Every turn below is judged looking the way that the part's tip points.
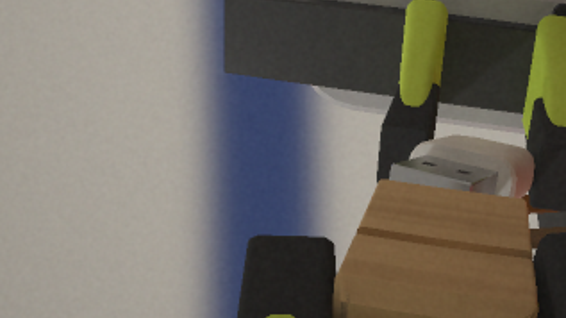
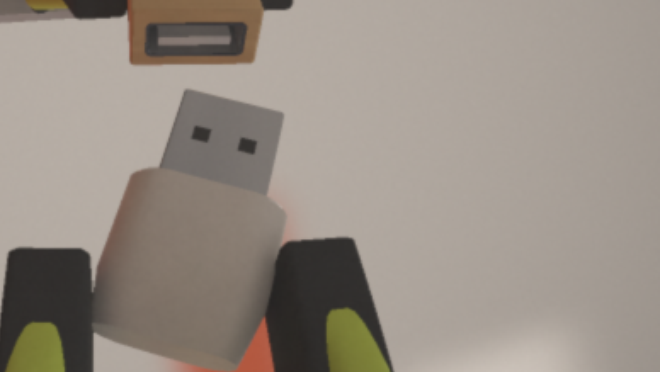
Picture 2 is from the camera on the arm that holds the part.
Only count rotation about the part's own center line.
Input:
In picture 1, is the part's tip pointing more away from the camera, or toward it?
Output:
Toward
